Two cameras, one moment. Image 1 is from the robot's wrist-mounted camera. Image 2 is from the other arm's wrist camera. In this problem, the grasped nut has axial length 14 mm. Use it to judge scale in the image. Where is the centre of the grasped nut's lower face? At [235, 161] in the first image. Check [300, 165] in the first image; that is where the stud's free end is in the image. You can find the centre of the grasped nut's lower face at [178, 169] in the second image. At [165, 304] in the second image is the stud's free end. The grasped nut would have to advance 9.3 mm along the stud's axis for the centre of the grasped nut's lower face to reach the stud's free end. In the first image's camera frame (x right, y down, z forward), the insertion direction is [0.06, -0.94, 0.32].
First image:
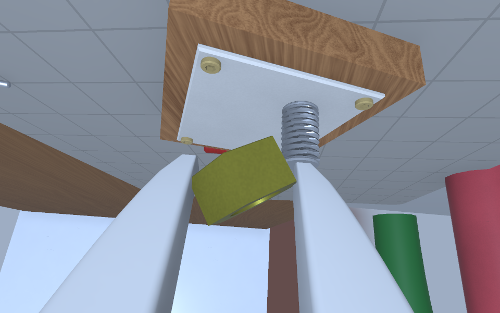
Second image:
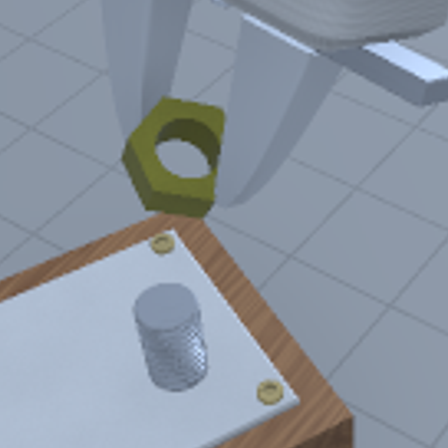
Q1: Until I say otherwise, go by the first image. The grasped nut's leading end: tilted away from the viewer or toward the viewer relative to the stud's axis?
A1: toward

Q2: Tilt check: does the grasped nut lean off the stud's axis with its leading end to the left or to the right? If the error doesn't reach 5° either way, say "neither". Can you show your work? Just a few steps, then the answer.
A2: Leading end at [235, 161]
10 mm back along its center line: [250, 192]
If it were straight, that would be at [232, 195]
The difference has a component of 17.1 px to the right
At about 3.51 px/mm, that's 17.1 / 3.51 = 4.9 mm
Its back end leans asin(4.9 / 10) = 29° that way, so its leading end points to the left
Answer: left

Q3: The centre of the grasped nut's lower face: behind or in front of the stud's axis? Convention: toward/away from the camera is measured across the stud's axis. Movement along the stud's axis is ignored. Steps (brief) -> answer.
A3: The first image: leading end at [235, 161], stud at [300, 165]
The second image: leading end at [178, 169], stud at [165, 304]
Let g be the gap along the axis, d the offset away from the first image's camera, and s the offset to the right in the first image
s ≈ -21.9 mm
In the first image it looks -1.1 mm out along the axis: 0.95 g + 0.3 d + 0.03 s = -1.1
In the second image it looks 10.3 mm across the axis (right is positive): -0.77 d + 0.63 s = 10.3
Solving: g = 9.4 mm, d = -31.3 mm
Answer: in front
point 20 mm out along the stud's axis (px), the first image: [299, 216]
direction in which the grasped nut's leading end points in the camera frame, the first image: [-0.44, -0.87, 0.21]
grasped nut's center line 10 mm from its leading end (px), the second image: [185, 153]
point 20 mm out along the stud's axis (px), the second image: [153, 247]
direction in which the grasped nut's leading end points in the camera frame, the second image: [-0.33, 0.29, 0.90]
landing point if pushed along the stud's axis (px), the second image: [183, 195]
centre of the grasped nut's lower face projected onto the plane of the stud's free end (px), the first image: [237, 132]

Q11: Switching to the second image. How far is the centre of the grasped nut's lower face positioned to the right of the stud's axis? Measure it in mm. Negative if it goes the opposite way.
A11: 9.4
